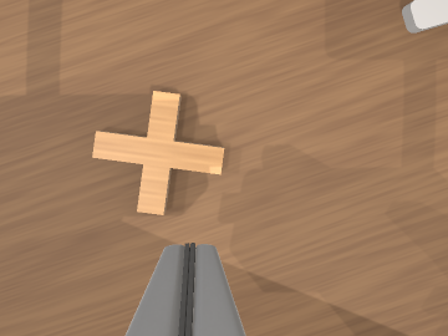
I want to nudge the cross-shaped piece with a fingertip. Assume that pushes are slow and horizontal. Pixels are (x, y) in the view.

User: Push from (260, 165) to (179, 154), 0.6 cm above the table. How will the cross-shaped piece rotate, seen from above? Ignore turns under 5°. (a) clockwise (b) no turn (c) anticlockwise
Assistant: b
